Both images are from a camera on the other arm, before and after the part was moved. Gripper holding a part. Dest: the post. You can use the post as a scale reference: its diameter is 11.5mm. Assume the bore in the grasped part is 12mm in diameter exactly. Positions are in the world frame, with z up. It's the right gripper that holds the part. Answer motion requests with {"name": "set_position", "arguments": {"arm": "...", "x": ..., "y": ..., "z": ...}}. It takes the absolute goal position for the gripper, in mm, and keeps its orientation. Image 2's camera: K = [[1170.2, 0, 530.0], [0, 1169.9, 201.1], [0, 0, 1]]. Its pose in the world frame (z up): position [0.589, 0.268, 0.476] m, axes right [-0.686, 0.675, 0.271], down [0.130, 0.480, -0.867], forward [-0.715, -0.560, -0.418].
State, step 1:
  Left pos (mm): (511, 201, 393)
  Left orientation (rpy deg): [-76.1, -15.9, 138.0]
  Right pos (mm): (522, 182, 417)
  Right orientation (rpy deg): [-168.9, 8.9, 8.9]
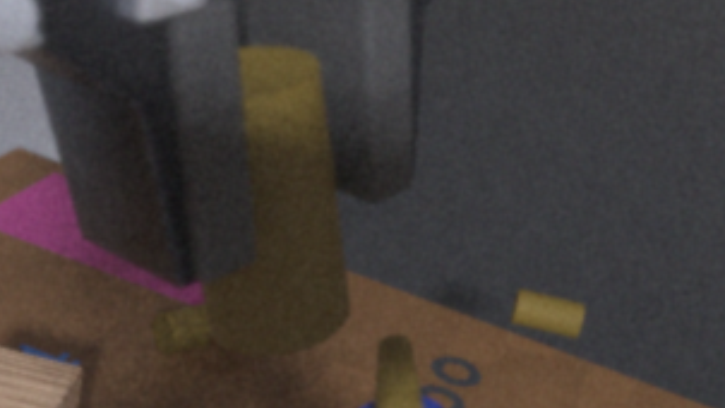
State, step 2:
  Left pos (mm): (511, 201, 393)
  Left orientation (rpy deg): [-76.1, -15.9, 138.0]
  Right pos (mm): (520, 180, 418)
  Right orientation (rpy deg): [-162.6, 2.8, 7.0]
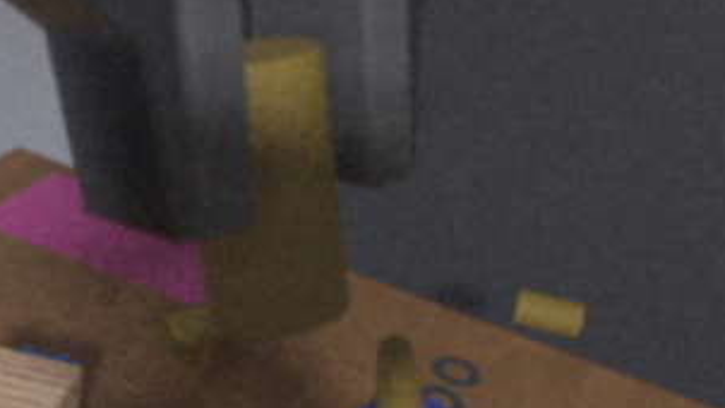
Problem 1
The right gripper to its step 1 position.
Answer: {"name": "set_position", "arguments": {"arm": "right", "x": 522, "y": 182, "z": 417}}
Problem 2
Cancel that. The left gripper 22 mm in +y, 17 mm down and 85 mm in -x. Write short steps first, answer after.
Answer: Now at (511, 201, 393)
Move by (-85, 22, -17)
x: 511 - 85 = 426
y: 201 + 22 = 223
z: 393 - 17 = 376
Answer: {"name": "set_position", "arguments": {"arm": "left", "x": 426, "y": 223, "z": 376}}
